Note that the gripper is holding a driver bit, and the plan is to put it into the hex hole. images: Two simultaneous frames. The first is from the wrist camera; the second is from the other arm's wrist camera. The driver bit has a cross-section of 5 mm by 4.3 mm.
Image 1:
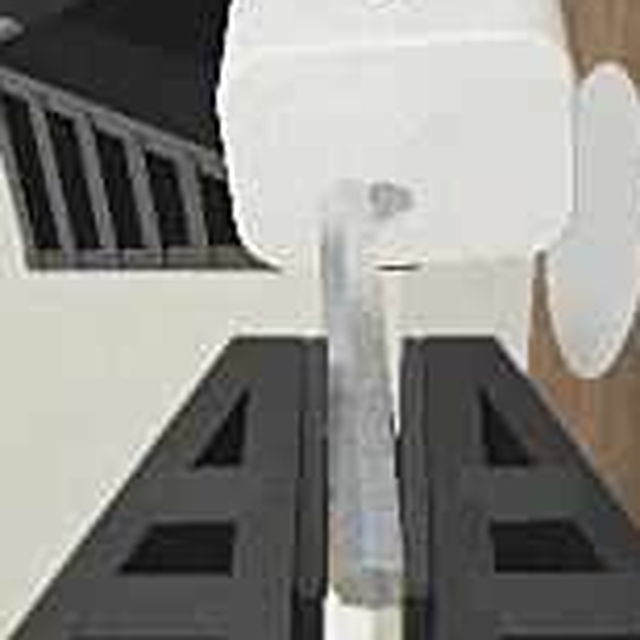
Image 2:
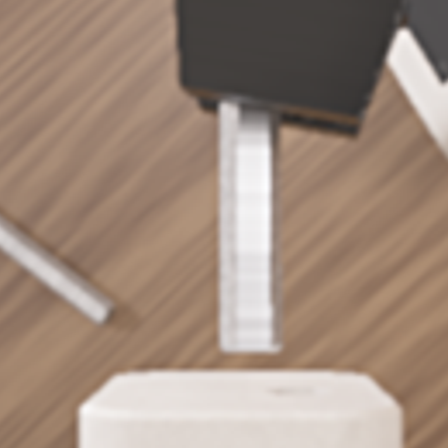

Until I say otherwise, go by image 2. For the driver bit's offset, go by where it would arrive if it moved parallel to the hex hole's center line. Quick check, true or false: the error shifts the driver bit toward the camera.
True
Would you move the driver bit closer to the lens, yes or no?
No
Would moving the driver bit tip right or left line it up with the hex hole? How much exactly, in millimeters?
4 mm right
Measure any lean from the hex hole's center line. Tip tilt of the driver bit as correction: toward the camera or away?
As correction, the tip should be tilted 3° away from the camera.
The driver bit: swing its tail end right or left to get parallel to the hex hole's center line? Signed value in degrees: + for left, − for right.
0
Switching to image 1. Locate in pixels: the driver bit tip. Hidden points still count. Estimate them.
(345, 198)
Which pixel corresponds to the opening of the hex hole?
(384, 205)
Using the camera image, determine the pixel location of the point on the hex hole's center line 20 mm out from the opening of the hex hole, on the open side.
(387, 385)
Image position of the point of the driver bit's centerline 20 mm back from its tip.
(358, 384)
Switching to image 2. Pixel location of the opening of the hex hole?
(299, 391)
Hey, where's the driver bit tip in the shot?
(251, 350)
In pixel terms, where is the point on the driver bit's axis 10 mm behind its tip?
(250, 224)
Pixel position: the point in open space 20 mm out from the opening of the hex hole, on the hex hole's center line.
(297, 145)
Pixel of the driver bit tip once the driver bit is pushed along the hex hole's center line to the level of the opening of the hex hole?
(251, 395)
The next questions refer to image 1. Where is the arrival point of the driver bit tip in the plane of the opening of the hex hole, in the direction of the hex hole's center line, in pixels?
(346, 171)
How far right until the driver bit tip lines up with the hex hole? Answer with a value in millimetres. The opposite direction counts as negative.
+3
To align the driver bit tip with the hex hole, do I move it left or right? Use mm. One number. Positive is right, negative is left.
+3
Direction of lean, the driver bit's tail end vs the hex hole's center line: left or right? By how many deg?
3° right
